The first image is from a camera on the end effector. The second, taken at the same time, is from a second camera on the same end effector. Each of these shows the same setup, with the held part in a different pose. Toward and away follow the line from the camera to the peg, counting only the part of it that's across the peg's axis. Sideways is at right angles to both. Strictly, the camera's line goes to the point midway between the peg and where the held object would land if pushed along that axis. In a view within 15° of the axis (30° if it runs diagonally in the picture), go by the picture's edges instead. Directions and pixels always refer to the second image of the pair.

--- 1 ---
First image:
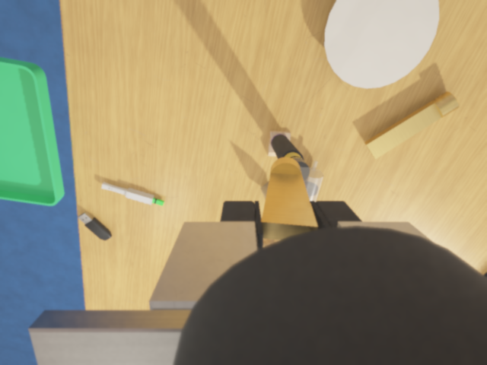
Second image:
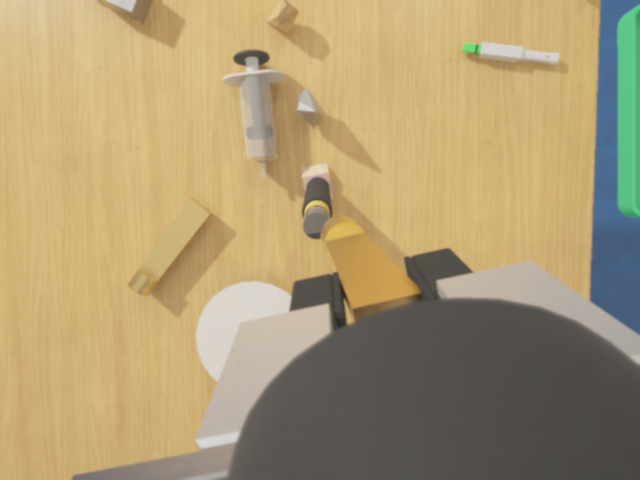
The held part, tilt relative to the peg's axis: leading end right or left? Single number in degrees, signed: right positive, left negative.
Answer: -7
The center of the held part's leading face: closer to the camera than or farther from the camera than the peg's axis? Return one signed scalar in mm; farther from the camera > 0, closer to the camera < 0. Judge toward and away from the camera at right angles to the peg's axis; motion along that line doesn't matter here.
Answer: 1.6
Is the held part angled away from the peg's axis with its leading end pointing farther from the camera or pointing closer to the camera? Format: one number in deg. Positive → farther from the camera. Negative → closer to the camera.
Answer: 1
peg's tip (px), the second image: (316, 226)

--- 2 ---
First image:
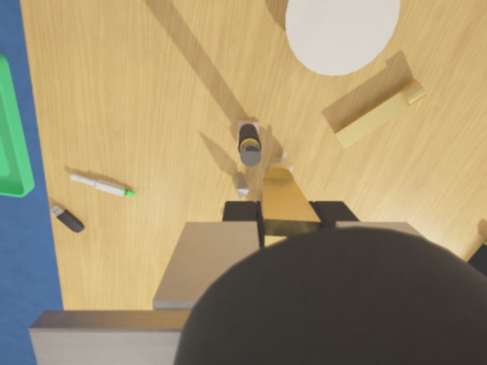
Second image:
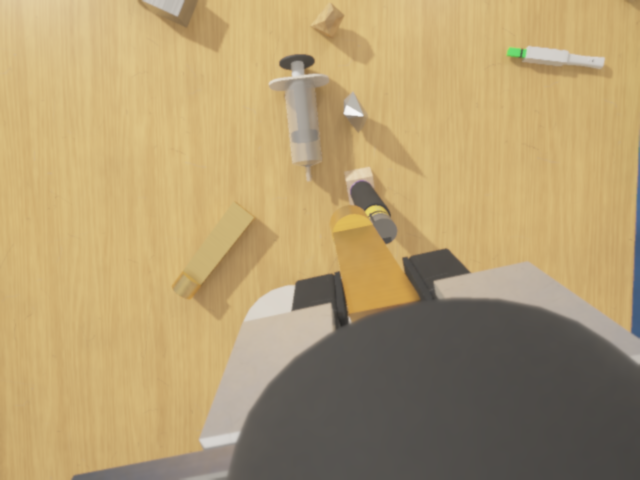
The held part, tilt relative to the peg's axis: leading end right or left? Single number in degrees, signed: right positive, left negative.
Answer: -2
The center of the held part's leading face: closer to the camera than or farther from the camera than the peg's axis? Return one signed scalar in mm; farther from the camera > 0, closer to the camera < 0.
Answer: -13.9
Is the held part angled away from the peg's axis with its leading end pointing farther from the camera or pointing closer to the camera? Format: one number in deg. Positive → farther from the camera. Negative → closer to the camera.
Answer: -4
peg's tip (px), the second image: (383, 231)
